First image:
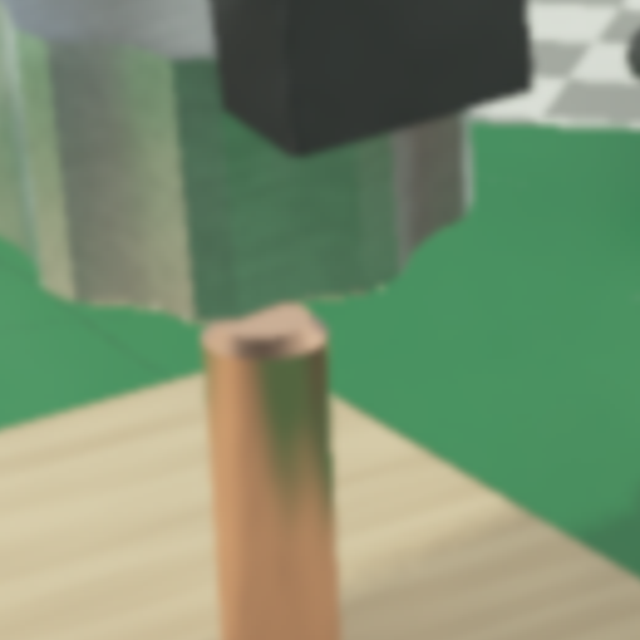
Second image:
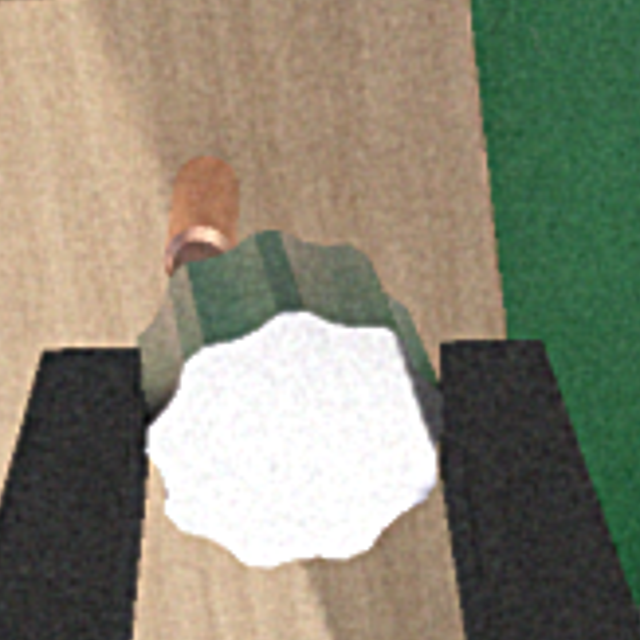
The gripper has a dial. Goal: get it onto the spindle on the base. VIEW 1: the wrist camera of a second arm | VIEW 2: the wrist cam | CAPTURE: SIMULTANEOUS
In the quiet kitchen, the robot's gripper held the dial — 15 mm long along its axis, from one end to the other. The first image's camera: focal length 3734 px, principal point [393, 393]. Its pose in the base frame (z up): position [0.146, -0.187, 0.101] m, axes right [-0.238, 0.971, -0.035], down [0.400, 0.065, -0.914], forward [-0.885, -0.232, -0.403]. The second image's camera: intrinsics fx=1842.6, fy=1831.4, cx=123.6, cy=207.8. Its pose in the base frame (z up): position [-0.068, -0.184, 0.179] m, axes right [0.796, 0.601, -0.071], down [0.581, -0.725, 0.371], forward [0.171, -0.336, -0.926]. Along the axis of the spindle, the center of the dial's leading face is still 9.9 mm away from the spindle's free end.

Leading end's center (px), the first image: [232, 197]
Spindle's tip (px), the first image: [263, 319]
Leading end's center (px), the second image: [272, 352]
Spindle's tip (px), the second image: [199, 264]
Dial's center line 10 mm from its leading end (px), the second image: [290, 413]
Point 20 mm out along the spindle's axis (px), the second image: [191, 361]
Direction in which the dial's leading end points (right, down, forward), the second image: [-0.08, -0.44, 0.89]
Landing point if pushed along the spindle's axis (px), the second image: [272, 304]
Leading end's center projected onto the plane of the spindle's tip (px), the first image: [242, 377]
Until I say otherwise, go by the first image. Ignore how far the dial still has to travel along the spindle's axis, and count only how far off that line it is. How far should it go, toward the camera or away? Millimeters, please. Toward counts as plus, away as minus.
-7.7 mm
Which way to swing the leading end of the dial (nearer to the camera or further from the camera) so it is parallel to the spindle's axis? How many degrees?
Nearer, 9°
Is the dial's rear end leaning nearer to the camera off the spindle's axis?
Yes
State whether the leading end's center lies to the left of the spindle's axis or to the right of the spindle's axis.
Left
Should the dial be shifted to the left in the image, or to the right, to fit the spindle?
It should be shifted to the right.
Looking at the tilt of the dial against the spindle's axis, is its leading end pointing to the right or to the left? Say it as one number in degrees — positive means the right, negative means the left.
1
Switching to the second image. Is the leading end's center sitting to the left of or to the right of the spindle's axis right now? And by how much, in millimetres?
Right, 6.8 mm
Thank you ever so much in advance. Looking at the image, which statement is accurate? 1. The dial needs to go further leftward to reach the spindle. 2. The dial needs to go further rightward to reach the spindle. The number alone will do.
1
